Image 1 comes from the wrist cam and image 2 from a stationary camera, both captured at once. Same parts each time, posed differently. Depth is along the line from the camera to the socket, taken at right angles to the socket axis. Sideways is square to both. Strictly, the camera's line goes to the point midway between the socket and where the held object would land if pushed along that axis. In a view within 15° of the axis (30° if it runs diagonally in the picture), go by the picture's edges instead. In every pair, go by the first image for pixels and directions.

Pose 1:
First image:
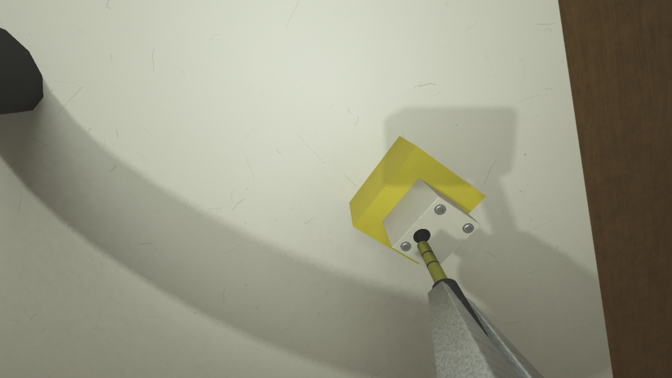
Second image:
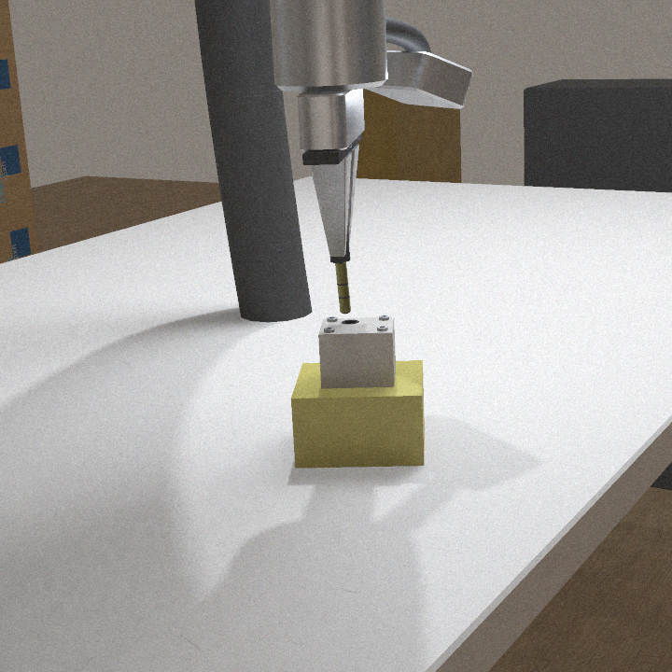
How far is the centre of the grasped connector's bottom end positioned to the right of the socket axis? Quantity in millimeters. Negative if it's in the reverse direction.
-2

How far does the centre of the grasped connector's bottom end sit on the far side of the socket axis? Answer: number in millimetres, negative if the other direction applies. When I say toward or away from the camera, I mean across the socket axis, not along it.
1
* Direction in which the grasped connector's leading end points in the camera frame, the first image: [0.02, -0.42, 0.91]

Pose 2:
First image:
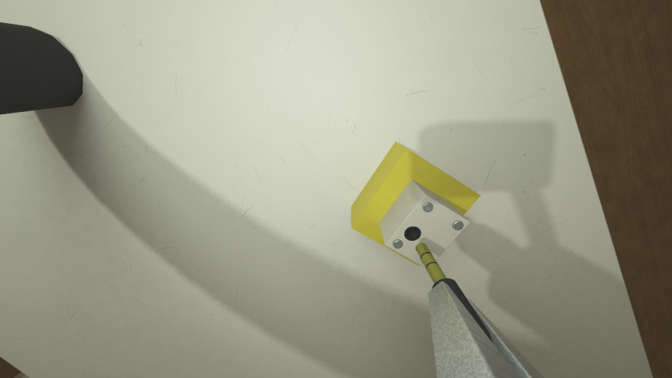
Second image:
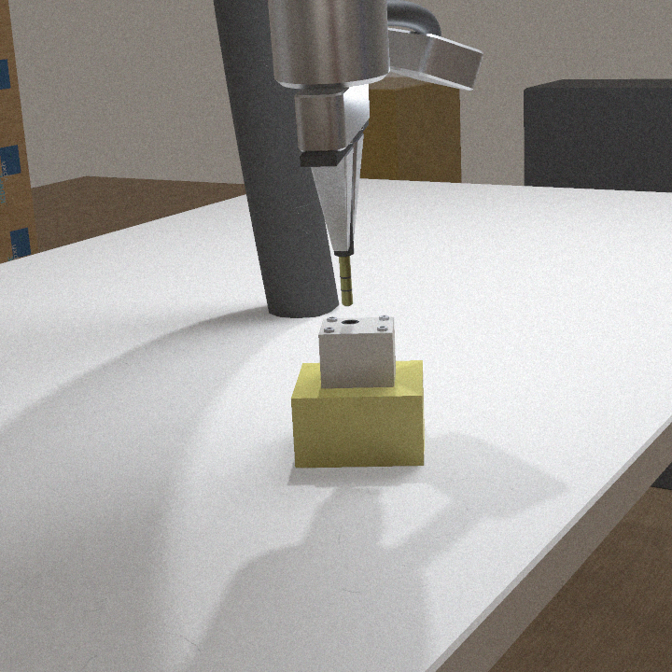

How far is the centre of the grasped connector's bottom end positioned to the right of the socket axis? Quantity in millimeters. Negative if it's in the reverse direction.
1

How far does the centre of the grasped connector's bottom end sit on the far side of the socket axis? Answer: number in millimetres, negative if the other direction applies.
3
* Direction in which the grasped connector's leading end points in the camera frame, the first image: [-0.01, -0.38, 0.93]

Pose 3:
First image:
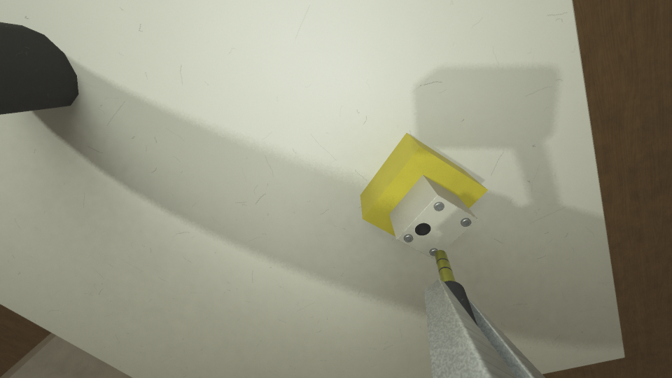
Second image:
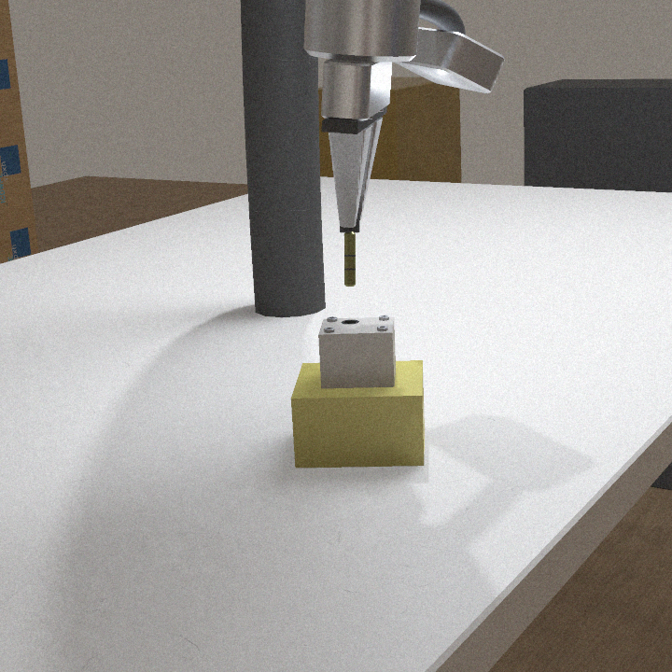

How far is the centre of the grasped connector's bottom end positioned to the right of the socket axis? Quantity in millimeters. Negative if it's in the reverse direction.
3

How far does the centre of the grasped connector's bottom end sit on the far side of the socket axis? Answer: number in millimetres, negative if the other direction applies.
3
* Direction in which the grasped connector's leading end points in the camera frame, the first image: [0.27, -0.29, 0.92]

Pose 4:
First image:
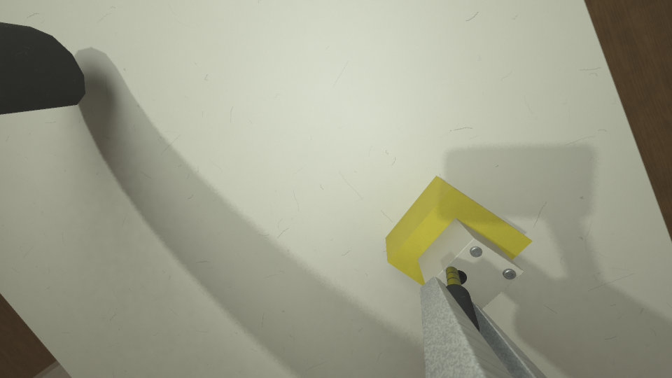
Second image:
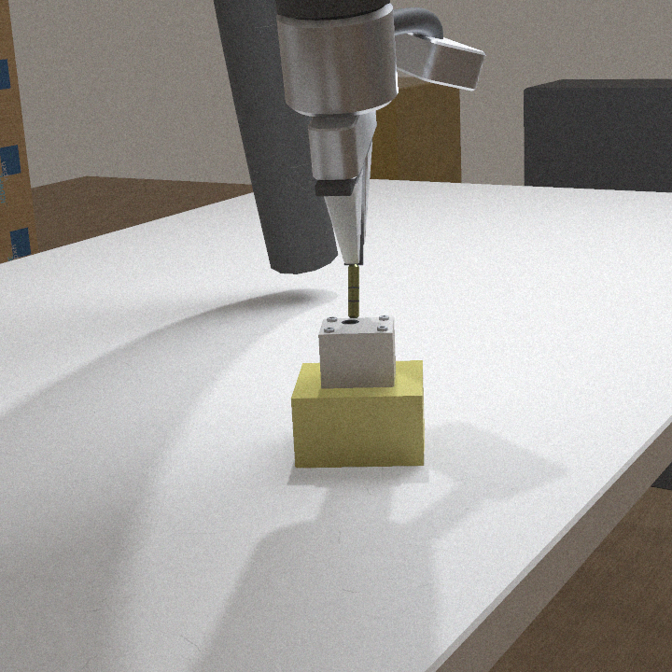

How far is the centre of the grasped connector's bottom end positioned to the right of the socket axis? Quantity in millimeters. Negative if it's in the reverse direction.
-1

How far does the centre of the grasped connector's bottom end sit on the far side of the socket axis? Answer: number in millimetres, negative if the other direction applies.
-6
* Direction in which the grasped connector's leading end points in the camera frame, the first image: [0.40, -0.04, 0.91]

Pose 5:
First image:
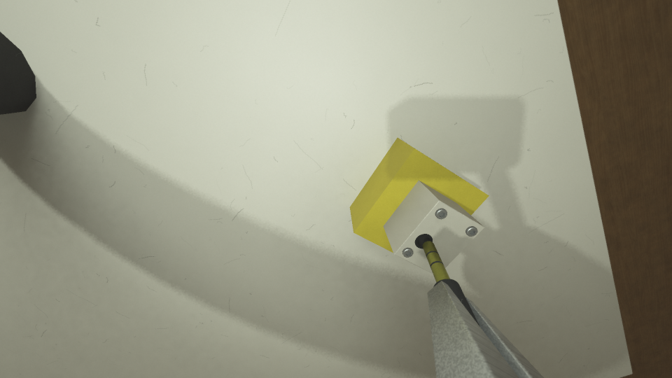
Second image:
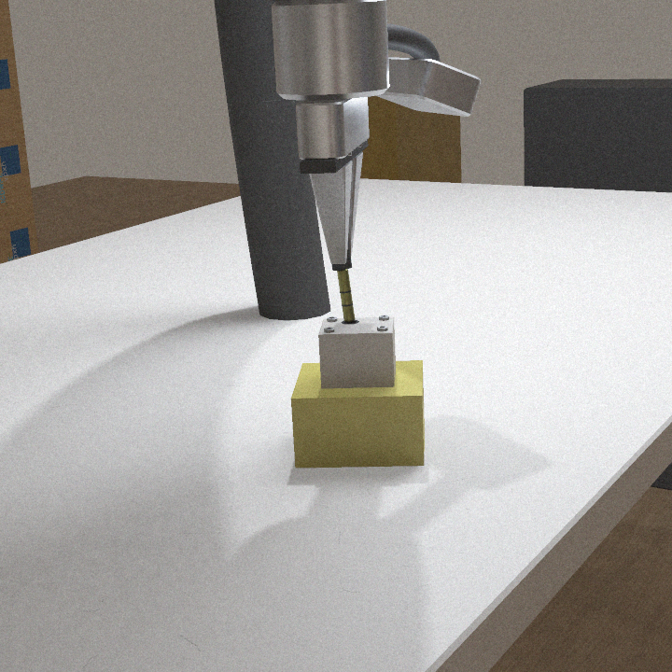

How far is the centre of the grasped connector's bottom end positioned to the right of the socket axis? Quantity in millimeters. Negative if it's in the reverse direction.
1

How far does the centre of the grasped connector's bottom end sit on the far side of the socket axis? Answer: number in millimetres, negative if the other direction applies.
2
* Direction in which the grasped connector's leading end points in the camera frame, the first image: [0.09, -0.42, 0.90]
